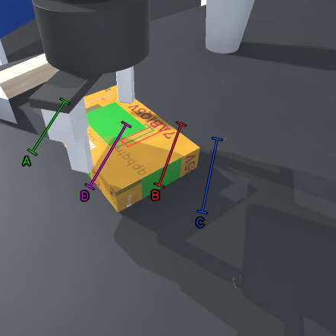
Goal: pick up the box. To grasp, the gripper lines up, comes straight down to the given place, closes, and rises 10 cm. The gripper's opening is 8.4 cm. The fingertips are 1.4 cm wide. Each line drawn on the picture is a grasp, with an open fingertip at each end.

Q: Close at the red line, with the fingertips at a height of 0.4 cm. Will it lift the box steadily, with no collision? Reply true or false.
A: false
